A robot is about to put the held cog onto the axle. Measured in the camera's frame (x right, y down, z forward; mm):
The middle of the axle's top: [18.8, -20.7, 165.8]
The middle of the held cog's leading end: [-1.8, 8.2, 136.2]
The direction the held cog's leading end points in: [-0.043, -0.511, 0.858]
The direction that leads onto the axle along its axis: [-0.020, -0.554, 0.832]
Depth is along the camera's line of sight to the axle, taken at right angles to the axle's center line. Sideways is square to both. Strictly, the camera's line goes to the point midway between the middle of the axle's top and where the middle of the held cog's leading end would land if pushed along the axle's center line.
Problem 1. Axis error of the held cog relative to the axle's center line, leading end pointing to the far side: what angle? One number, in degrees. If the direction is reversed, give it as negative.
3

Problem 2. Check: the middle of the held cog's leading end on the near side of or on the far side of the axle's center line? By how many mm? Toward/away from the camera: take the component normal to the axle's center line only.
4.6 mm to the far side

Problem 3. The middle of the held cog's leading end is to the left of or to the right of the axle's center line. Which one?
left

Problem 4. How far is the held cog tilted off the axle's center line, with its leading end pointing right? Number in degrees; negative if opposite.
-2
